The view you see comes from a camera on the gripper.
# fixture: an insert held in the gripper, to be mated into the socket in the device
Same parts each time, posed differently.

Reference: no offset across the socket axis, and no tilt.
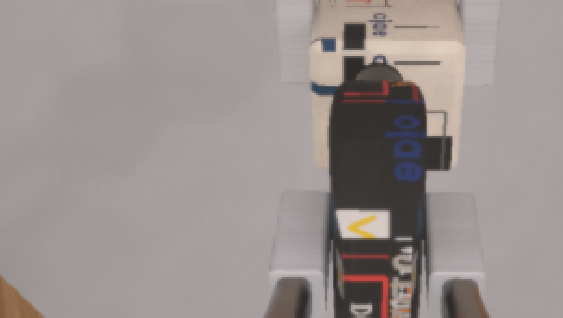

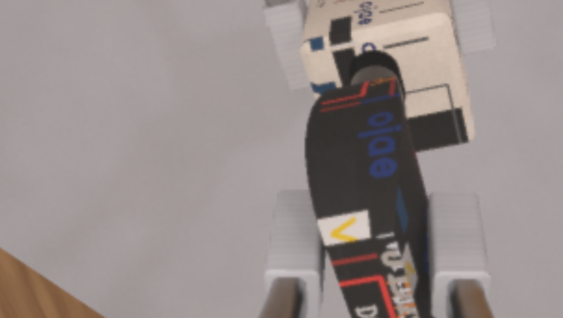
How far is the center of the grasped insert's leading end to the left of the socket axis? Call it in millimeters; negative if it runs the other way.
0
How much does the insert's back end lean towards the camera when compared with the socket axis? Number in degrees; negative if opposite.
0.2
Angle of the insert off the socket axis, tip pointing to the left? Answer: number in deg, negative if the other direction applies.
0.5
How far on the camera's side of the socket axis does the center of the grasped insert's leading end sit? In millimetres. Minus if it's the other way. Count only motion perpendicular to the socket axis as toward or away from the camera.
-2
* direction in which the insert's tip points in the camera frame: [0.01, -0.58, 0.82]
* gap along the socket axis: 3 mm

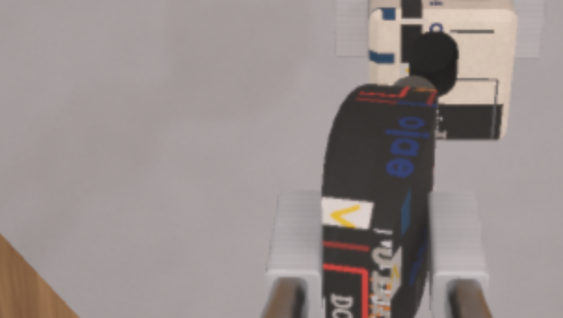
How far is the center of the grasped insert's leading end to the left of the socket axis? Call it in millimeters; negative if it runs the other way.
6
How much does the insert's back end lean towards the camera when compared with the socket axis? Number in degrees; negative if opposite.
1.9
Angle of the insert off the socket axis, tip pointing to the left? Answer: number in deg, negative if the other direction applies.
-10.1
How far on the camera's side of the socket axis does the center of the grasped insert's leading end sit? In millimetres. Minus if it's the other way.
-4
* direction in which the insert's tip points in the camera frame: [0.19, -0.52, 0.83]
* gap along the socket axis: 14 mm

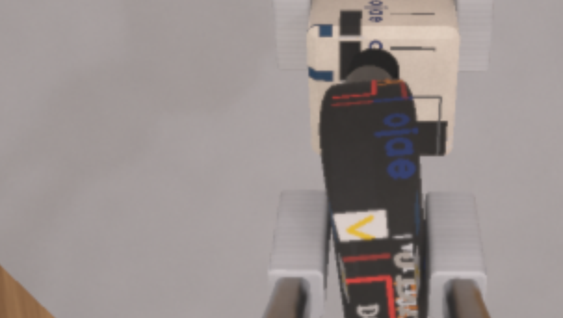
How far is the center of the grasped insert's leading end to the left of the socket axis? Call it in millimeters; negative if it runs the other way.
1
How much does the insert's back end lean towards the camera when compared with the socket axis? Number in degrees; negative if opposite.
0.1
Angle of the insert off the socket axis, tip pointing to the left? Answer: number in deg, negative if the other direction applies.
2.4
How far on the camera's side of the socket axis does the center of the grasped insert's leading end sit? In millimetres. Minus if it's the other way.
-1
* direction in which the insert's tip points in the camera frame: [-0.03, -0.58, 0.82]
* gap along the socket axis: 5 mm

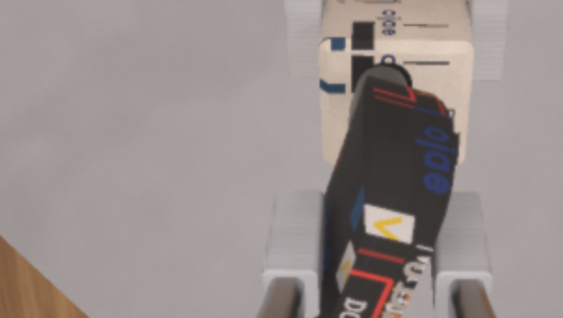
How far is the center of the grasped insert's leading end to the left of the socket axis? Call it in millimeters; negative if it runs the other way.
2
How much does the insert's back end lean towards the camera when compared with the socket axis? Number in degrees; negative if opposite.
3.2
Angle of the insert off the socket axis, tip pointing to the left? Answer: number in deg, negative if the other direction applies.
0.7
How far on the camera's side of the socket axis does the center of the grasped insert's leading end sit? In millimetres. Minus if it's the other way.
0
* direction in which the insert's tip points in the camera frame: [0.01, -0.58, 0.82]
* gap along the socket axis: 1 mm

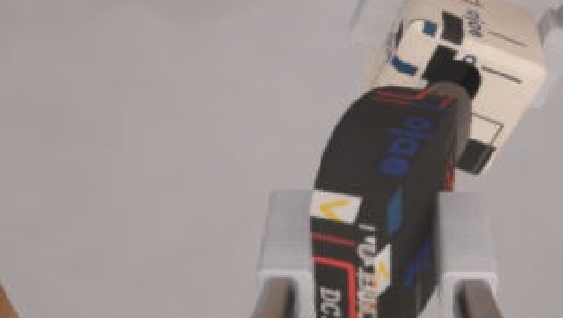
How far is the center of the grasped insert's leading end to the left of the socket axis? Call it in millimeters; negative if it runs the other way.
1
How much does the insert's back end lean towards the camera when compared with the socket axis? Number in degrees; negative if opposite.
10.1
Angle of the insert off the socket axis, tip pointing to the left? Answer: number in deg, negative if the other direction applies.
-17.0
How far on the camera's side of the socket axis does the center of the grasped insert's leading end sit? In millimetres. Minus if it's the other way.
-2
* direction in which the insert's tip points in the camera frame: [0.35, -0.48, 0.80]
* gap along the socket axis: 8 mm

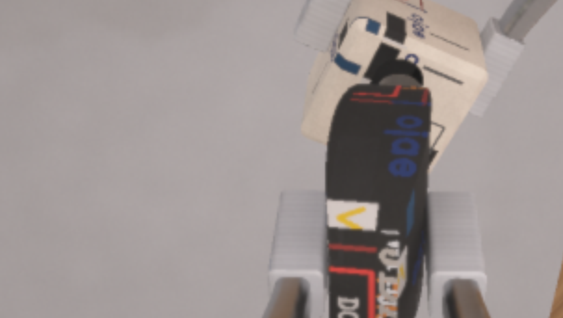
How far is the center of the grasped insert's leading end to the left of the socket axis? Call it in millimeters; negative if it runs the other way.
-2
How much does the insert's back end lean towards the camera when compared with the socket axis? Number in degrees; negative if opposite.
3.2
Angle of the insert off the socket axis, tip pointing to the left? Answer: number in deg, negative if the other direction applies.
-6.3
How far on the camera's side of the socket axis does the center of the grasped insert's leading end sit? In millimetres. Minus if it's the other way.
-1
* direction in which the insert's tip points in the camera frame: [0.12, -0.53, 0.84]
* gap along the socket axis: 6 mm

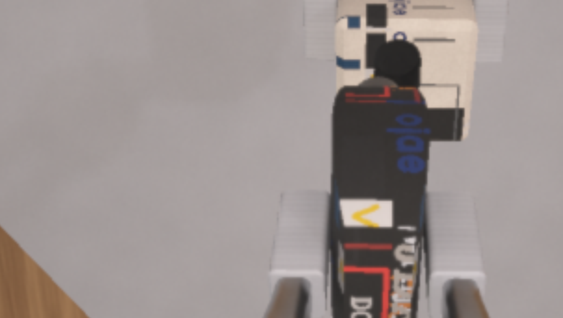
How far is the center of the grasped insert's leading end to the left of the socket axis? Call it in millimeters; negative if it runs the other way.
6
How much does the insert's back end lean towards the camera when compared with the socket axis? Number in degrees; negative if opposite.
4.2
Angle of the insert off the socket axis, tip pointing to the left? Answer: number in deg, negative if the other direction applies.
0.5
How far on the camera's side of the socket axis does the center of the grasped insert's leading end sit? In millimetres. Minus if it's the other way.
1
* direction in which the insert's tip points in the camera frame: [0.00, -0.52, 0.86]
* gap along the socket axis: 21 mm
